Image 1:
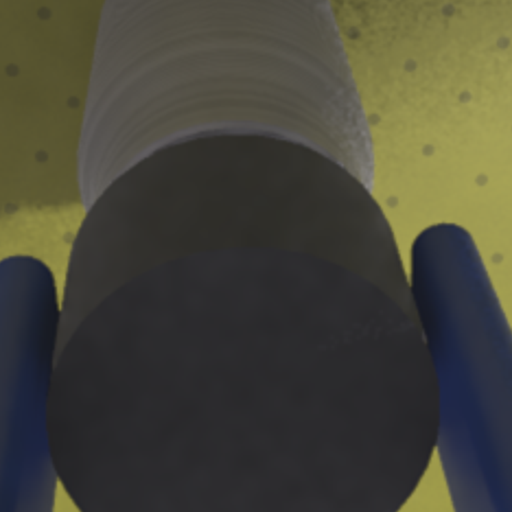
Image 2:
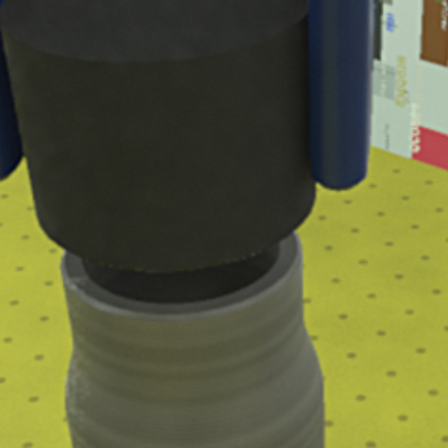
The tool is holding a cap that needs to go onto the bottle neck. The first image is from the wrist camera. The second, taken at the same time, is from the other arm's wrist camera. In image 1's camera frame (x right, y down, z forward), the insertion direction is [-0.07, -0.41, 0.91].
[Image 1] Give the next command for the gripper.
It's lined up and straight, so guide it straight on.
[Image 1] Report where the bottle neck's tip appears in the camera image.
(233, 255)
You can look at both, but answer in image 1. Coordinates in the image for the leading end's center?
(235, 287)
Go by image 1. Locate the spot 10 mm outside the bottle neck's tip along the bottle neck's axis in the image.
(236, 296)
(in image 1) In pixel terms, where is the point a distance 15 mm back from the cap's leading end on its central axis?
(240, 358)
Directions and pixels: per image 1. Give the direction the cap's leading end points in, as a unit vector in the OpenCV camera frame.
[-0.07, -0.41, 0.91]
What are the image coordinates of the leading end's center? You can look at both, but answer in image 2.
(176, 198)
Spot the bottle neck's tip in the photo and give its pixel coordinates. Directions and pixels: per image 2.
(181, 249)
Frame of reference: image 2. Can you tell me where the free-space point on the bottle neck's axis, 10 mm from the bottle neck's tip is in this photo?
(175, 184)
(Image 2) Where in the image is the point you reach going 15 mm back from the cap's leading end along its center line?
(166, 91)
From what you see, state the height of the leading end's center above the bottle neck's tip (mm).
8
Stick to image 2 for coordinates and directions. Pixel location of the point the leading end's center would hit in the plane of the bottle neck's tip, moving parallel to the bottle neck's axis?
(181, 249)
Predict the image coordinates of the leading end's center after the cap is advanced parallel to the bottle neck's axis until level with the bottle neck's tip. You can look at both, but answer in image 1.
(232, 254)
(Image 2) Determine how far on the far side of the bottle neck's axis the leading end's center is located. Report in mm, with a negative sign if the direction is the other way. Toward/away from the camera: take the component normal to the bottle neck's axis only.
0
